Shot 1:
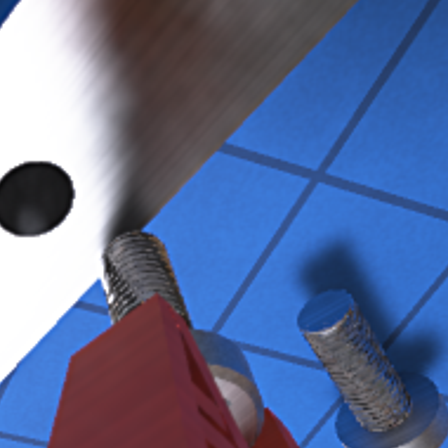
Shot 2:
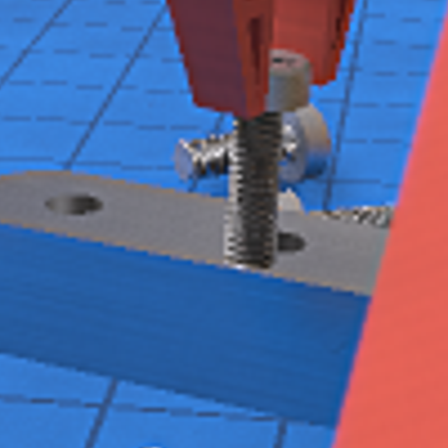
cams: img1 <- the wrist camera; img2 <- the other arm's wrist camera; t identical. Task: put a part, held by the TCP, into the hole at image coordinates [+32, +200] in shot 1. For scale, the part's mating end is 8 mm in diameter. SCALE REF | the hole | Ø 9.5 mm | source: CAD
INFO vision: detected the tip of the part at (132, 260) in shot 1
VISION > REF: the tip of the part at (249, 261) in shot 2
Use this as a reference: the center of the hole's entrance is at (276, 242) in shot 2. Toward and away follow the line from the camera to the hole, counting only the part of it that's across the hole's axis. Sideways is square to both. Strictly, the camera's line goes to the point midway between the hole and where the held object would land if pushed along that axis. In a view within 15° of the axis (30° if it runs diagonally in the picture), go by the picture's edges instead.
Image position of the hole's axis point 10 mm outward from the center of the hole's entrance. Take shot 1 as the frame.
(43, 249)
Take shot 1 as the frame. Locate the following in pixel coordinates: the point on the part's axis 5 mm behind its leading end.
(139, 284)
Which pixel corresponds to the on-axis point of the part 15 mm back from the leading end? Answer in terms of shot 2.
(255, 162)
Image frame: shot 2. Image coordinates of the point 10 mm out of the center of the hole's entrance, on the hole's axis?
(278, 180)
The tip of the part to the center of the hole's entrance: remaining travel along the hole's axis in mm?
2 mm
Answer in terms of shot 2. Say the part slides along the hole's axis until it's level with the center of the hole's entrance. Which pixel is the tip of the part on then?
(249, 273)
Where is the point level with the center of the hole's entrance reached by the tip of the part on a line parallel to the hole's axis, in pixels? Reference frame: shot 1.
(129, 251)
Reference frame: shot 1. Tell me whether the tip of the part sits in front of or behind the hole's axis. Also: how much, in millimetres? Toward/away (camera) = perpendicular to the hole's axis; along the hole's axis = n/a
behind, 11 mm
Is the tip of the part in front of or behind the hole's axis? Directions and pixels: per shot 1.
behind
